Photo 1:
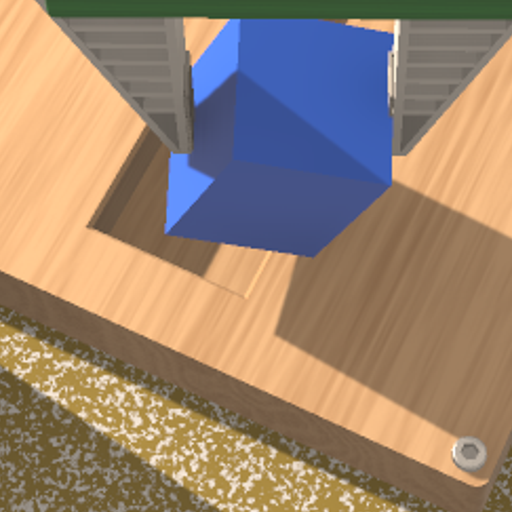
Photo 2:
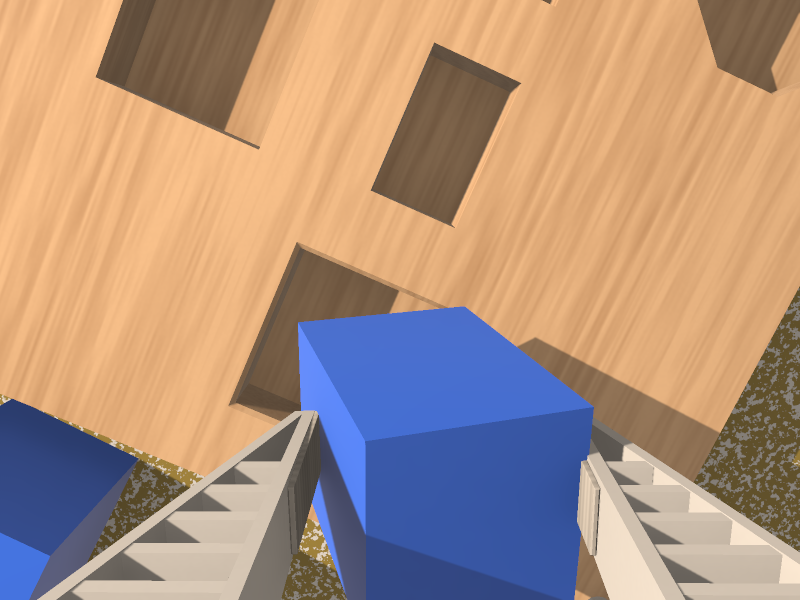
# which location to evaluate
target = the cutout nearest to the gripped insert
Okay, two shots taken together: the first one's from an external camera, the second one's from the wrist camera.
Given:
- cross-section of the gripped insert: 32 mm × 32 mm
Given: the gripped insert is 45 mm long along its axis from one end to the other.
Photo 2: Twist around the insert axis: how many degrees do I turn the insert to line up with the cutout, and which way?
25°, clockwise

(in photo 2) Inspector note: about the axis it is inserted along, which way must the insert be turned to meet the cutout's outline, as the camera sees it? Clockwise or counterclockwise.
clockwise

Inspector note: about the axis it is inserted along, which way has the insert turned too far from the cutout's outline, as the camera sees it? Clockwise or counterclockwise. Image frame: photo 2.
counterclockwise

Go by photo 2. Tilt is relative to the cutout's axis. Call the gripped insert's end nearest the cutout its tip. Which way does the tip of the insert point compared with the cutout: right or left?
Left

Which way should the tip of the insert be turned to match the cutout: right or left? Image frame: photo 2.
Right

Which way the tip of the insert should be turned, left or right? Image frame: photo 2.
It should be turned to the right.

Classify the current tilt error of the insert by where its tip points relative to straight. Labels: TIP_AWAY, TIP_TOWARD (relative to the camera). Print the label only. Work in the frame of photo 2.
TIP_TOWARD

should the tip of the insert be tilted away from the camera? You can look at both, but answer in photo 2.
yes

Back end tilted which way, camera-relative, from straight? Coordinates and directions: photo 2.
Away from the camera.

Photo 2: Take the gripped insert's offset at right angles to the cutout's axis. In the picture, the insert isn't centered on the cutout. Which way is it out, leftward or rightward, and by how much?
Rightward, 8.4 mm

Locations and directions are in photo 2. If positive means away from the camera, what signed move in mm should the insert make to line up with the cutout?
-1.4 mm
